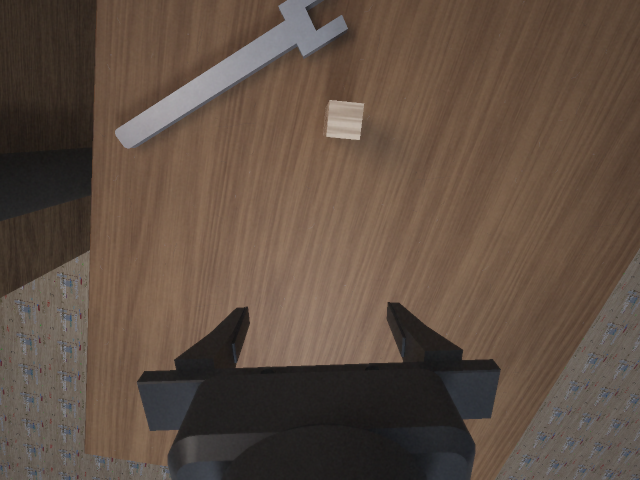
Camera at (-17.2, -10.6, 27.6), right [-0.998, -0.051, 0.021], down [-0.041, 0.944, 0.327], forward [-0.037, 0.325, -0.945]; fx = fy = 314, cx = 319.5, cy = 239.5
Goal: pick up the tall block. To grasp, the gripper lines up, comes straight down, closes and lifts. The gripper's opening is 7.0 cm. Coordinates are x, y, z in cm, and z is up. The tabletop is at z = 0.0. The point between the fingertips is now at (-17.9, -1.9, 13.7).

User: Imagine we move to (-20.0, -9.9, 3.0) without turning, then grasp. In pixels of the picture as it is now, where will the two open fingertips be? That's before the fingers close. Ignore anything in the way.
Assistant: (302, 144) and (395, 141)

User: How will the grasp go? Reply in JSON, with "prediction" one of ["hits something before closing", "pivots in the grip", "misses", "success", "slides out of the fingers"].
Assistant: {"prediction": "success"}

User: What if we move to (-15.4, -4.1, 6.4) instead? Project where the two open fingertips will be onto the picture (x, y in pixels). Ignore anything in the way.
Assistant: (232, 229) and (332, 226)

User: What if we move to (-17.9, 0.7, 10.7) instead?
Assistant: (259, 324) and (371, 320)
